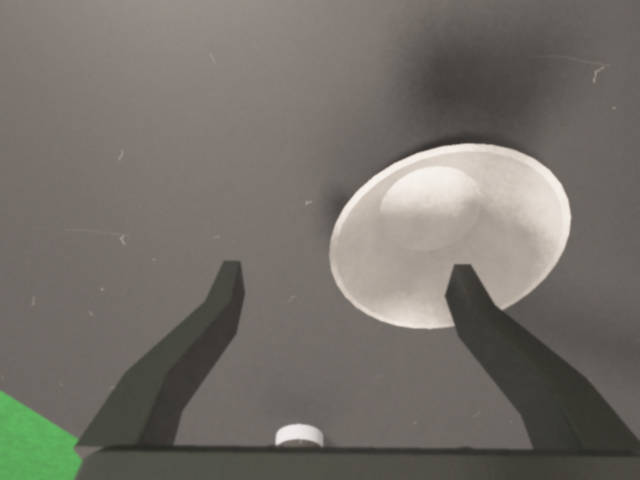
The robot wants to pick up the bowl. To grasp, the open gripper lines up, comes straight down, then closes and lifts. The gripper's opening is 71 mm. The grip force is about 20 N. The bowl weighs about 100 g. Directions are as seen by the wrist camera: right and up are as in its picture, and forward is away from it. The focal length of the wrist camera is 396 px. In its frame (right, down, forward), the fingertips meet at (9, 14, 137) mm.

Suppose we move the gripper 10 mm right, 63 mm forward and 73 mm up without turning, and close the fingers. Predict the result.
A finger hits the bowl on the way in.

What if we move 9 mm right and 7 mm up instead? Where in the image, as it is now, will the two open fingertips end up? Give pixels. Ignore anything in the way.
(269, 257) and (475, 259)

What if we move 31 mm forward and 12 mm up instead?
(257, 242) and (425, 244)

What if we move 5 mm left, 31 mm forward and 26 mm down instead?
(246, 332) and (414, 334)

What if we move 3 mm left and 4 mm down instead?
(235, 288) and (440, 291)
